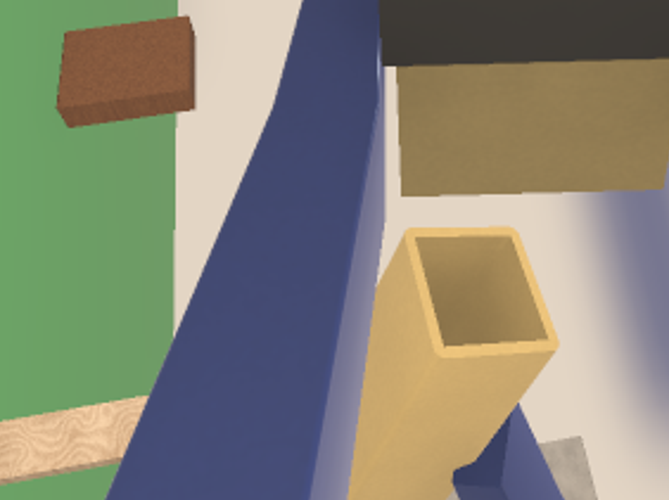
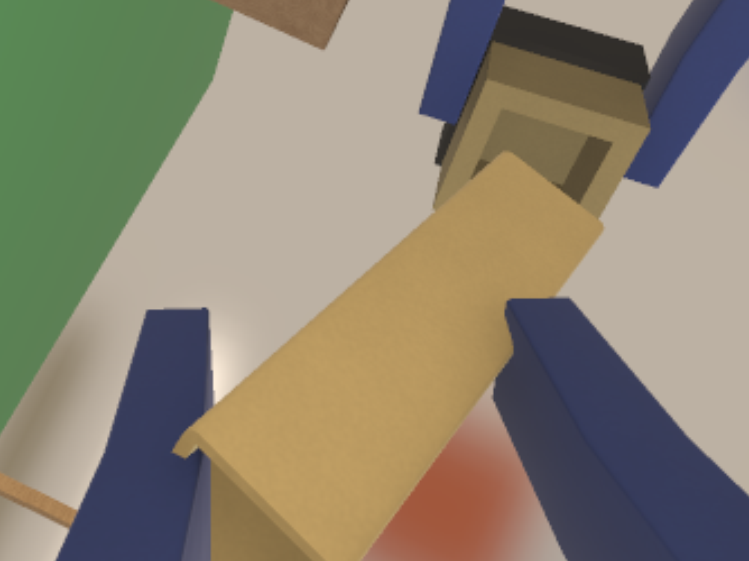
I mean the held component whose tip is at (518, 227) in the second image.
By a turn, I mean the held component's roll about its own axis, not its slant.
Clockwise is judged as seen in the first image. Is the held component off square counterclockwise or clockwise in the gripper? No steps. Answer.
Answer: Counterclockwise
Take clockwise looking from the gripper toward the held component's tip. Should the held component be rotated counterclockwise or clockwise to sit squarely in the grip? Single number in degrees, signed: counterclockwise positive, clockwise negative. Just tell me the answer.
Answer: 29
